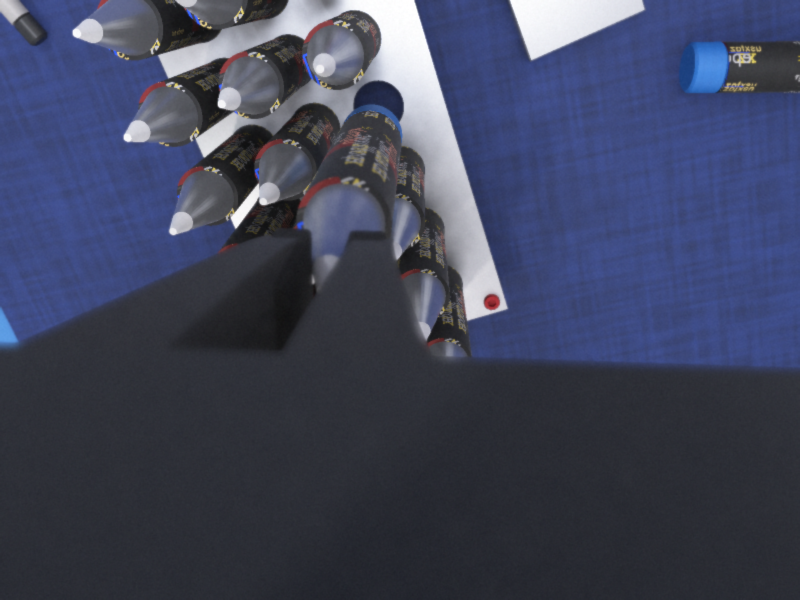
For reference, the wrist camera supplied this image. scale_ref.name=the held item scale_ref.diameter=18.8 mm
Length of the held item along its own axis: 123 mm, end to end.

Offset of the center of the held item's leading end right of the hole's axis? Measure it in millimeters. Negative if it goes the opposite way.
+1
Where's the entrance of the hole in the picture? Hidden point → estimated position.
(378, 106)
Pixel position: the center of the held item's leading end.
(372, 135)
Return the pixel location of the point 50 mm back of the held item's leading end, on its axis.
(359, 174)
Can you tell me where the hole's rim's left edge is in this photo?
(353, 106)
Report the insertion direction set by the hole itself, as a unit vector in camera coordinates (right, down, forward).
[0.03, -0.41, 0.91]
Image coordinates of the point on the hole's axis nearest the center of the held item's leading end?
(368, 135)
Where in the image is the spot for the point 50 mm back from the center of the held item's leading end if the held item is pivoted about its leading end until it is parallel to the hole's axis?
(359, 174)
